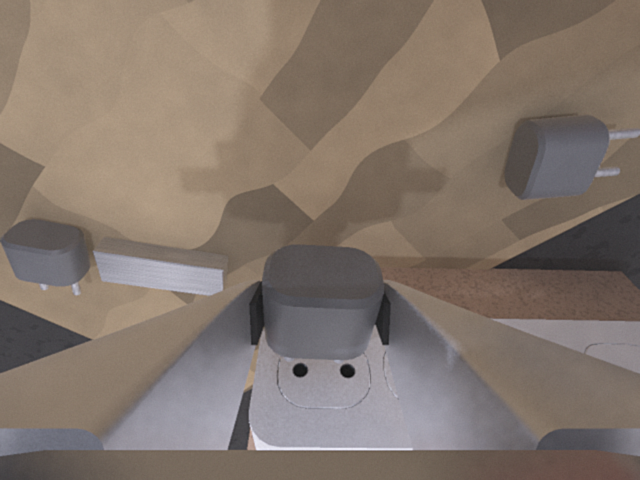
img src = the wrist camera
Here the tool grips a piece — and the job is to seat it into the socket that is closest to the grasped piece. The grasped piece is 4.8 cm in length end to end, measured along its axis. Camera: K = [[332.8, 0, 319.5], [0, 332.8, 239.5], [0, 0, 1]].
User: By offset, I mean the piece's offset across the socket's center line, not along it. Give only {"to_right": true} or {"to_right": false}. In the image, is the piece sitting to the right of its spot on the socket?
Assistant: {"to_right": false}
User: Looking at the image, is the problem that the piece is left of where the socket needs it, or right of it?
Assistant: It's left of it.
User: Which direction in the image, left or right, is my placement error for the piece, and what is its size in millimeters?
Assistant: Left, 4.2 mm
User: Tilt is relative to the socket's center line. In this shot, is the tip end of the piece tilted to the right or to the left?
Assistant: It's tilted to the left.
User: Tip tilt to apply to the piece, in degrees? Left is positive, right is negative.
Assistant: -2°
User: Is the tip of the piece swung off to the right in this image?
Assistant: No.
